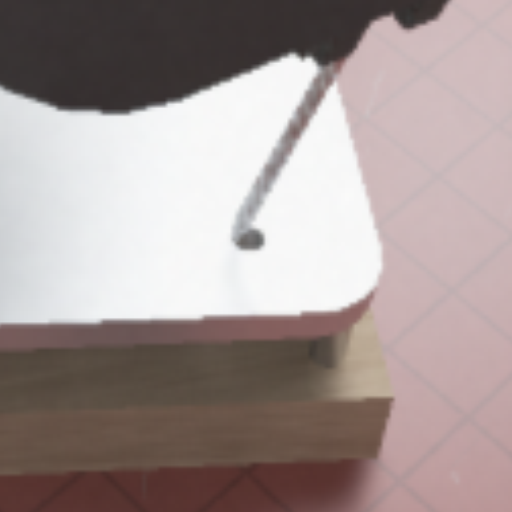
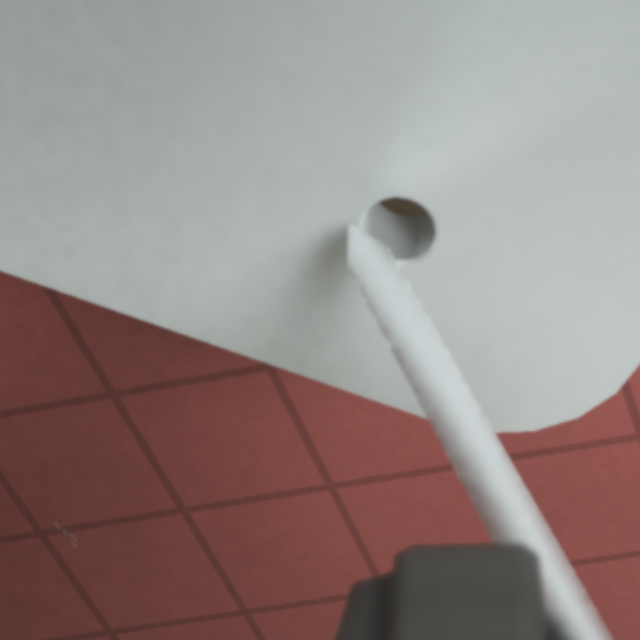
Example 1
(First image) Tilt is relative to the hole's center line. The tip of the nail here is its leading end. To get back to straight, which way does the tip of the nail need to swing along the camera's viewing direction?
Away from the camera
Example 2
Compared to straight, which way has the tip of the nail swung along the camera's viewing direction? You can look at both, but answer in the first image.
Toward the camera
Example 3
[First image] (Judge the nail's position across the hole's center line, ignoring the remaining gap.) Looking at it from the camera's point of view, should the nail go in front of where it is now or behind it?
behind
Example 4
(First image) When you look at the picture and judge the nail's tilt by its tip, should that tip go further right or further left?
The tip should go further right.
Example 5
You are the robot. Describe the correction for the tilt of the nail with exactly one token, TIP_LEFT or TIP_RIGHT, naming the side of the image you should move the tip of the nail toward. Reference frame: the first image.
TIP_RIGHT
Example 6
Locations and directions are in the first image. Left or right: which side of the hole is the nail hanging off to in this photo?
left
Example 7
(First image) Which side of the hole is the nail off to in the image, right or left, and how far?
Left, 2.2 mm
